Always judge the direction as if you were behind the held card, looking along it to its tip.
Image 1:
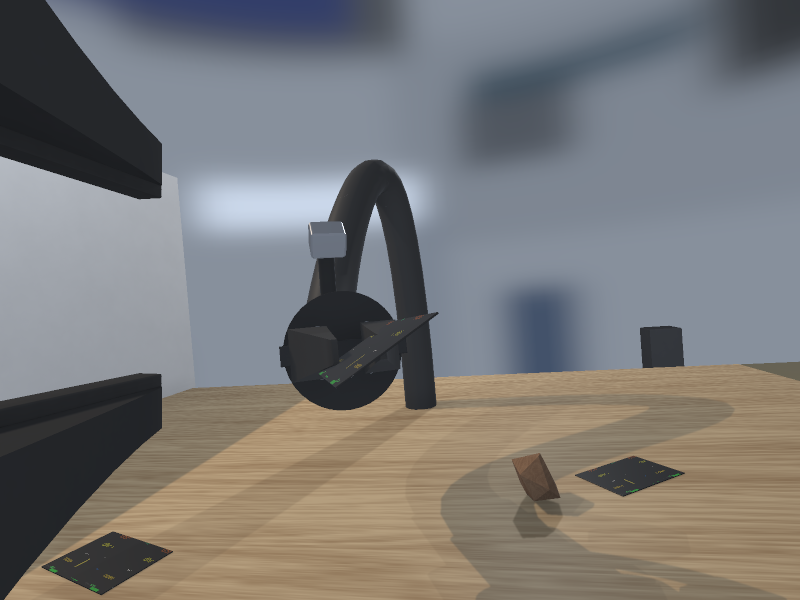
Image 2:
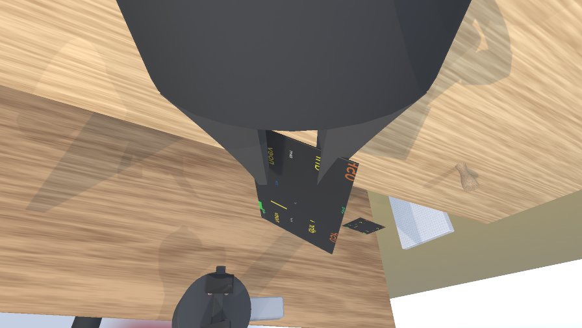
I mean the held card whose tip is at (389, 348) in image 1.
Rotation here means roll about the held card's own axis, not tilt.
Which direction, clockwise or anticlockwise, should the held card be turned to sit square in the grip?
anticlockwise

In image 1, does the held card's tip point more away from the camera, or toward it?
toward

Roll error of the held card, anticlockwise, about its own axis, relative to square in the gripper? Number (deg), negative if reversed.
-29
